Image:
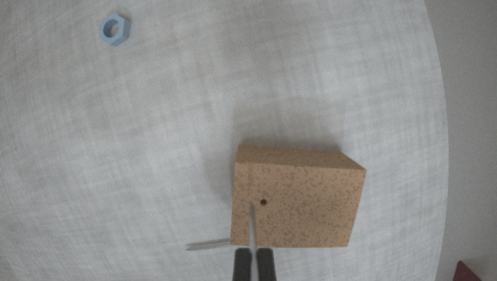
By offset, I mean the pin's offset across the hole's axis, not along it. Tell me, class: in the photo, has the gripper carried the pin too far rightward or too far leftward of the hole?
It has carried it too far leftward.

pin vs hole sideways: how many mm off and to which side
6 mm, left

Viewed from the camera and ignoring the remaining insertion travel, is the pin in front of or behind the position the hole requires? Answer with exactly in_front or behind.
in_front

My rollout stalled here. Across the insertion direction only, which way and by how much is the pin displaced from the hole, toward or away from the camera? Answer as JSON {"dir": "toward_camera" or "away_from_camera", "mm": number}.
{"dir": "toward_camera", "mm": 3}

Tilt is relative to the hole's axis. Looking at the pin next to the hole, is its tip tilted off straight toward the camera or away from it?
Its tip is tilted off toward the camera.

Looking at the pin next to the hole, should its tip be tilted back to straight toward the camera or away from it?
Its tip should be tilted back away from the camera.

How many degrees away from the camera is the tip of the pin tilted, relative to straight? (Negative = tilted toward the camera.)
-3°
